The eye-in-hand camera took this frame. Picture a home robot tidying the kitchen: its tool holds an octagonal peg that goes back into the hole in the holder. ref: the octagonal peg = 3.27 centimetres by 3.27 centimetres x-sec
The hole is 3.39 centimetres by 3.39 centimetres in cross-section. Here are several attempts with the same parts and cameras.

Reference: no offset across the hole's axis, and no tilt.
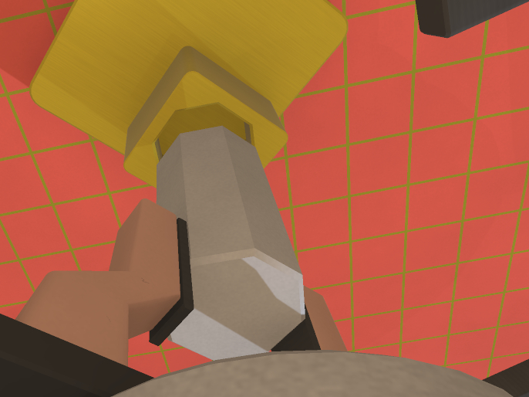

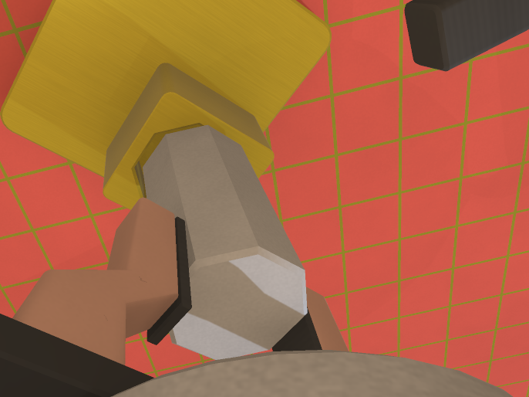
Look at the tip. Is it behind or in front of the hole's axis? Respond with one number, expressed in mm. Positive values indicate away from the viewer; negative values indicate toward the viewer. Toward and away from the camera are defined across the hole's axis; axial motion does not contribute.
-2.2
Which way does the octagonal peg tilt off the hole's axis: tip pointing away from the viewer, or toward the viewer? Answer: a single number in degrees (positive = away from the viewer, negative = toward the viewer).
-1
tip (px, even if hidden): (194, 172)
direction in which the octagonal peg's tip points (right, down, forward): [-0.12, -0.55, 0.83]

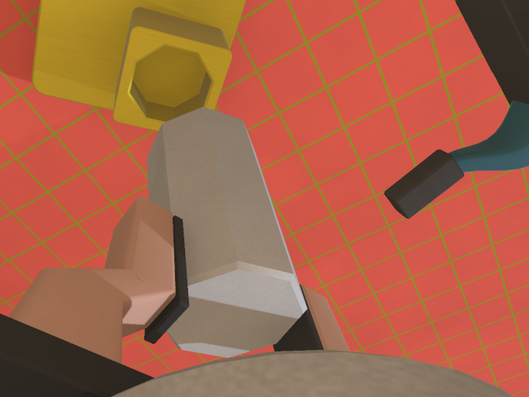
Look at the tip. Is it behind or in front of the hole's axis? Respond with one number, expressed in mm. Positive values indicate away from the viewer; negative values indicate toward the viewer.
-4.7
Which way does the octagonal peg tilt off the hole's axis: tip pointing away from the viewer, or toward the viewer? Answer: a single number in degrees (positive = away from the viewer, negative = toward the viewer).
-6
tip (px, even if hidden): (201, 153)
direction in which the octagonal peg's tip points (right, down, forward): [-0.07, -0.66, 0.74]
